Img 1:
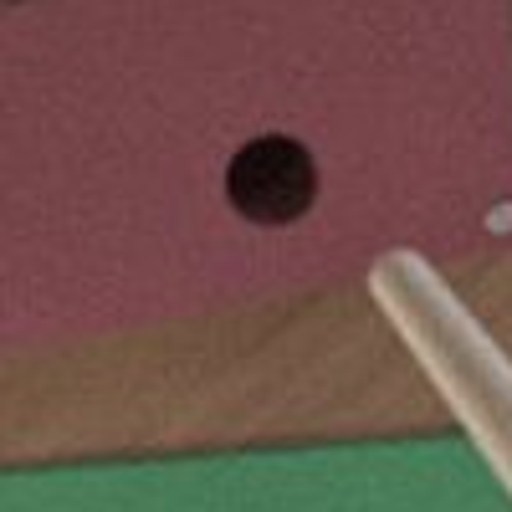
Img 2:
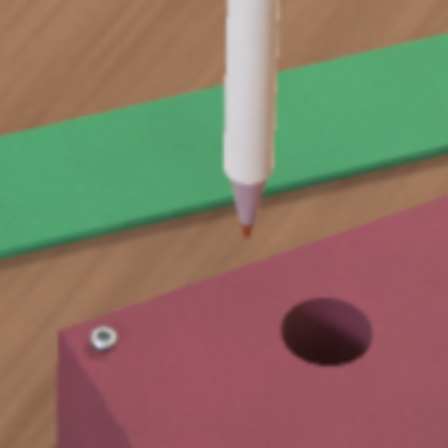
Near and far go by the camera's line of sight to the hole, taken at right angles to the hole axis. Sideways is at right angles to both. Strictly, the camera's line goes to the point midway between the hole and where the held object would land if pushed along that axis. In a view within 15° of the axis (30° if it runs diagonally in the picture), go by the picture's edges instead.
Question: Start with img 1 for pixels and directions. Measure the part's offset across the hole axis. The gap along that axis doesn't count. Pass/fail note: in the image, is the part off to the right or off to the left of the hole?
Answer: Off to the right
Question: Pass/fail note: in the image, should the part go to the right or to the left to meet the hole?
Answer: To the left
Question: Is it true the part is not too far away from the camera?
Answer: No
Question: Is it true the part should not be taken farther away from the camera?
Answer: Yes
